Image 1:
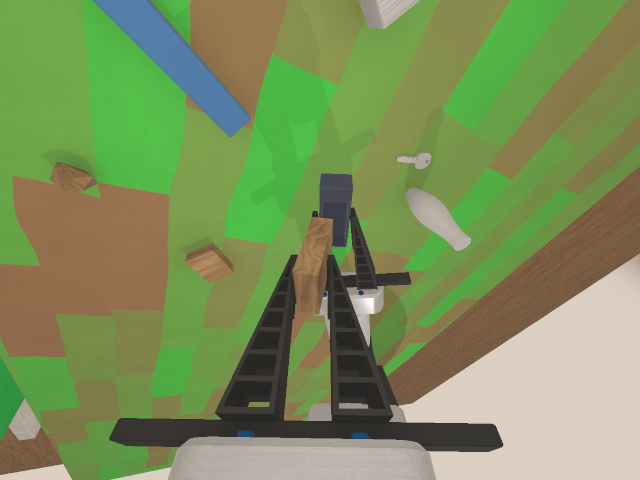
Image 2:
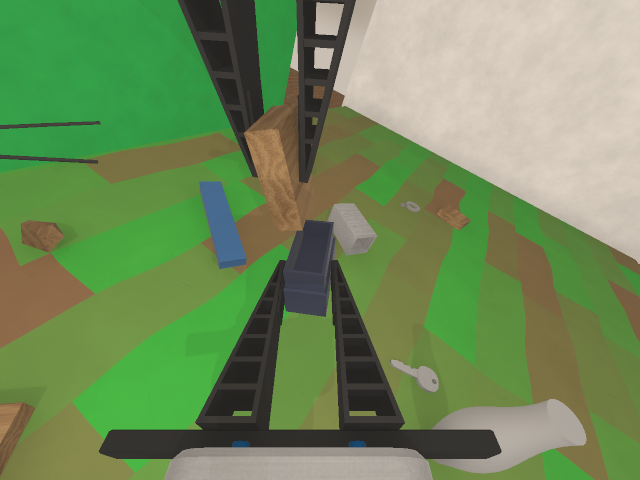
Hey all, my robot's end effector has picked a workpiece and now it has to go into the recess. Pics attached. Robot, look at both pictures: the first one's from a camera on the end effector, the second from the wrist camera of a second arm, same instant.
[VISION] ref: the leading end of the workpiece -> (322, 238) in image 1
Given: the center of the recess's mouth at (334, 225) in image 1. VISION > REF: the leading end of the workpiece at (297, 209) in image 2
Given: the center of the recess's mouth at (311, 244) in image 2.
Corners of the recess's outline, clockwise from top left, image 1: (322, 202), (348, 203), (344, 245), (322, 244)
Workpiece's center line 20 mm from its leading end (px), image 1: (316, 261)
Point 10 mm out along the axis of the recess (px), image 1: (334, 234)
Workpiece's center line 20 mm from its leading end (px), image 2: (288, 172)
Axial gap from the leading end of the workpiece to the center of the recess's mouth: 19 mm
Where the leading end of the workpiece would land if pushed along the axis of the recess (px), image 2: (299, 237)
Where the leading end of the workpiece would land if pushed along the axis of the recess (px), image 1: (324, 220)
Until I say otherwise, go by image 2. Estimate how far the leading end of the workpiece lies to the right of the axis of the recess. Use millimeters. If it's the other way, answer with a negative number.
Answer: -6
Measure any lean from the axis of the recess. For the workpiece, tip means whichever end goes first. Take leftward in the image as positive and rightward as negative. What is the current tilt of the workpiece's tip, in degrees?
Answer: -8°
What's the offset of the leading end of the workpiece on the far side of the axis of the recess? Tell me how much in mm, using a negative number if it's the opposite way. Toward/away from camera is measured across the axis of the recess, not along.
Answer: +6
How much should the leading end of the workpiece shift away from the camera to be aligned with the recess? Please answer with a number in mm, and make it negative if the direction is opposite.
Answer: -6
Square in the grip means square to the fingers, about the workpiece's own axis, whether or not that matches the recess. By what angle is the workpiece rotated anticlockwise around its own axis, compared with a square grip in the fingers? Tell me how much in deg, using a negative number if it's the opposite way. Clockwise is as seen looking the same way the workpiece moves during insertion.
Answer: 0
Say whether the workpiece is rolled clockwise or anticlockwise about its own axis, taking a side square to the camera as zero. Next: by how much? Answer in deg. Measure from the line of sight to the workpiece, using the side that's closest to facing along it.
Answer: 20° clockwise
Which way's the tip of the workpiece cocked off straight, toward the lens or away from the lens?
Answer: Toward
